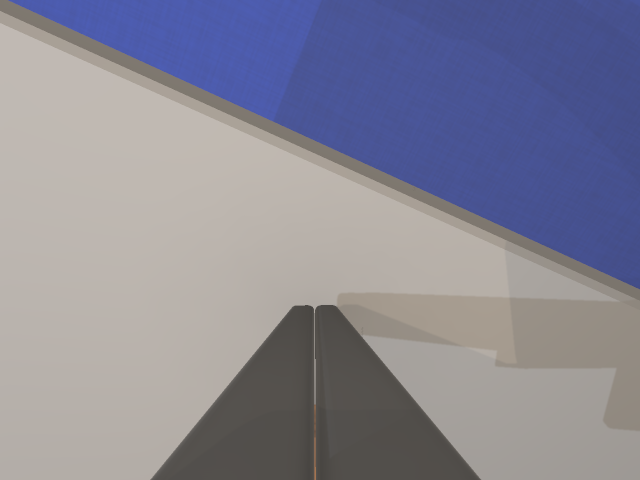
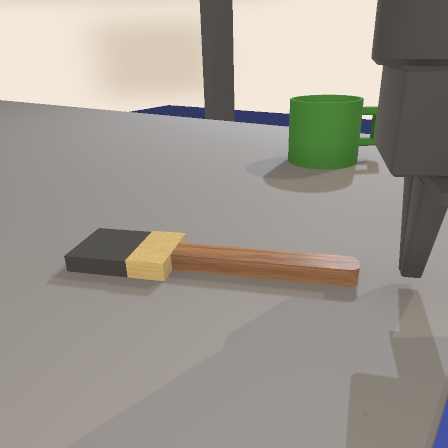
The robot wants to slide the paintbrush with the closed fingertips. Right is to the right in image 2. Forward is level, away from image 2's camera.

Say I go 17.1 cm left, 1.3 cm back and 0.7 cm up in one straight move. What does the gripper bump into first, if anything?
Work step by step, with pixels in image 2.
Path of the gripper's tip: (409, 273) to (125, 281)
Height above the table: 0.7 cm to 1.4 cm
After 2.5 cm, a finger hits the paintbrush at (359, 264).
Answer: The paintbrush
